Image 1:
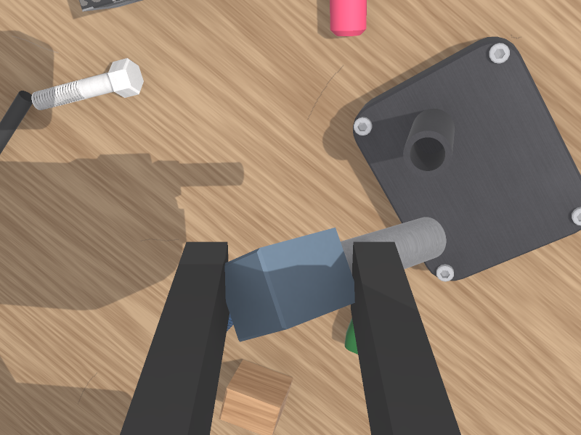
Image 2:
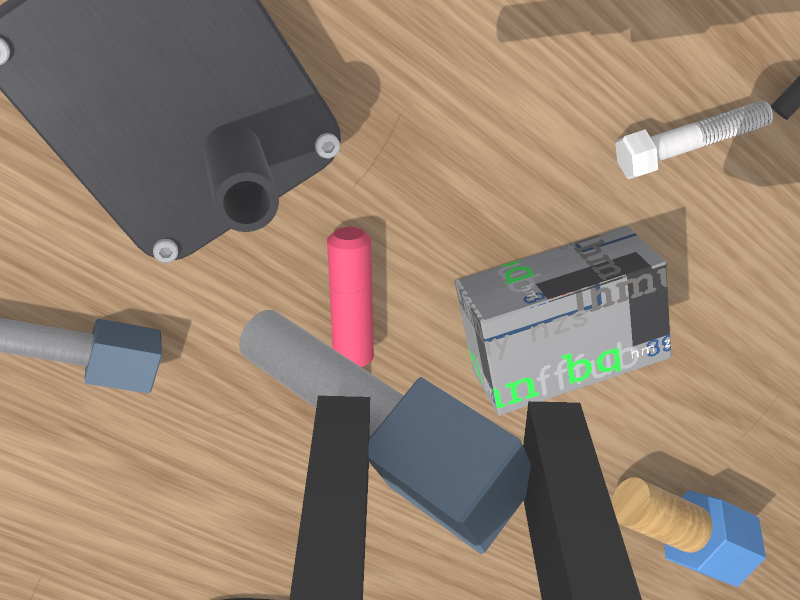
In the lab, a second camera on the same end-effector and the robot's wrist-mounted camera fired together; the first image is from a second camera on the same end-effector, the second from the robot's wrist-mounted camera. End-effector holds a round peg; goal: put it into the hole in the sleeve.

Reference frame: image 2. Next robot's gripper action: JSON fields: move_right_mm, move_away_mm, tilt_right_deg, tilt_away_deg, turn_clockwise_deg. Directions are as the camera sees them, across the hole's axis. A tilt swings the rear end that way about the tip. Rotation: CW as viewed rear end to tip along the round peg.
{"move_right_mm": 3.3, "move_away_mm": 3.0, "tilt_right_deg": -31, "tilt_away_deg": -11, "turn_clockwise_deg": 0}
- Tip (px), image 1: (428, 237)
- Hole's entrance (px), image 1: (427, 154)
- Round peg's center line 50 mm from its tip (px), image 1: (250, 296)
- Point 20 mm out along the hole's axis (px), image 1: (423, 173)
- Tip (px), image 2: (261, 334)
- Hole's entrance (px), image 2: (246, 202)
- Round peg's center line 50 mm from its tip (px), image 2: (498, 497)
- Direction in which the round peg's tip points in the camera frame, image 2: [-0.73, -0.42, 0.54]
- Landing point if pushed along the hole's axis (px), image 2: (228, 193)
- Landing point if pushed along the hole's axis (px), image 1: (439, 162)
